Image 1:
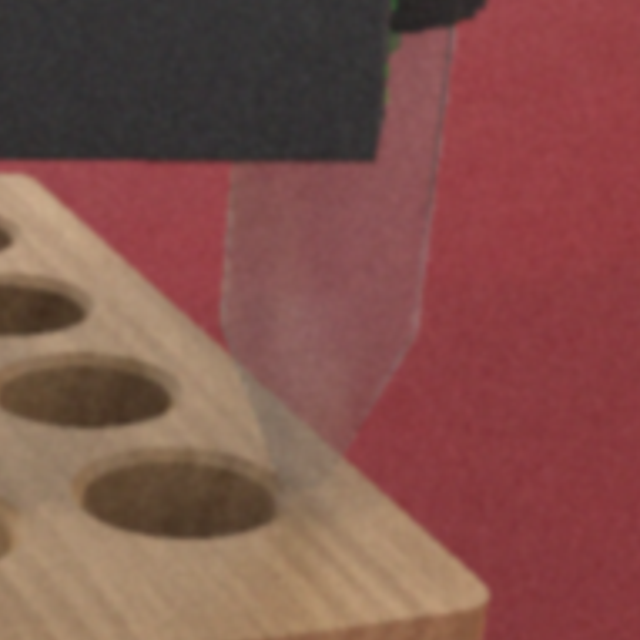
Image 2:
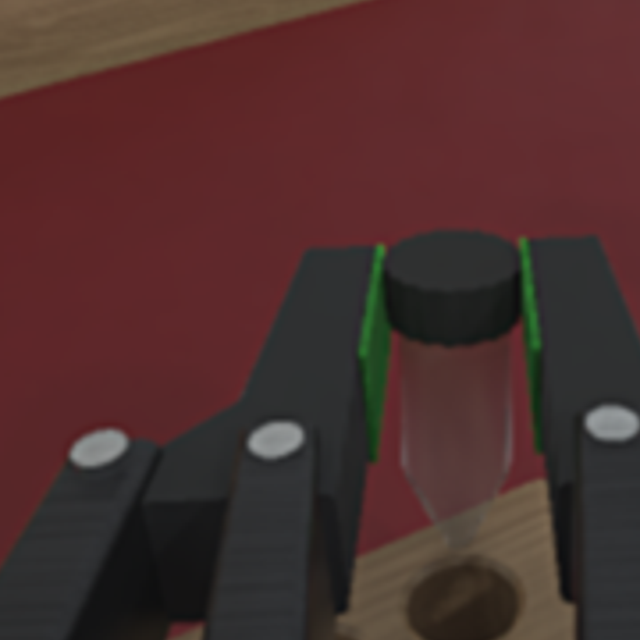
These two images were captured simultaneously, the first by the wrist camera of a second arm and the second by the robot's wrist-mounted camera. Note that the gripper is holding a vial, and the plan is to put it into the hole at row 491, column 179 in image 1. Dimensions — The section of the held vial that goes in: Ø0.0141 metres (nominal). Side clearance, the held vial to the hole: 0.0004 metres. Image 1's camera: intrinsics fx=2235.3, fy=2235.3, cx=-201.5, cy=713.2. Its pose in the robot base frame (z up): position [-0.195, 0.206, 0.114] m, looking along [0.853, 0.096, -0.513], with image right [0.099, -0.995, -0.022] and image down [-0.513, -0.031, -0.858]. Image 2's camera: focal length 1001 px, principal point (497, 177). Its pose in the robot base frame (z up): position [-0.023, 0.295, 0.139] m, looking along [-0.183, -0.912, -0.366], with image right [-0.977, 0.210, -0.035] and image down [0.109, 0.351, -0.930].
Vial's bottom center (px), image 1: (302, 479)
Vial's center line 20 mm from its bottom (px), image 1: (327, 227)
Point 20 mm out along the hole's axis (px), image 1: (196, 240)
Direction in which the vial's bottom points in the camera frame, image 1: [0.03, 0.84, 0.54]
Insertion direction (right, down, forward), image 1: [0.02, 0.86, 0.51]
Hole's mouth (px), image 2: (462, 599)
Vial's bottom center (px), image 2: (458, 540)
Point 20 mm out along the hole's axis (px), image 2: (454, 474)
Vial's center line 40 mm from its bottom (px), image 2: (453, 282)
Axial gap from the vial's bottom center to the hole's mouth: 2 mm
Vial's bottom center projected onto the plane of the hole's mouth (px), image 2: (458, 550)
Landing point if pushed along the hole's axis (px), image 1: (300, 500)
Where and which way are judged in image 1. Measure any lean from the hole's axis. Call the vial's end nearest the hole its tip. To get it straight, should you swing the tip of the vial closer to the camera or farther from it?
closer
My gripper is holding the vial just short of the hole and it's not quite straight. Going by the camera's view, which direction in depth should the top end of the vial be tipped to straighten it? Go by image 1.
Away from the camera
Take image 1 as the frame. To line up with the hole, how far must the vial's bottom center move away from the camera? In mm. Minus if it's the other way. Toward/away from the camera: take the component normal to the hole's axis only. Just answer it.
0
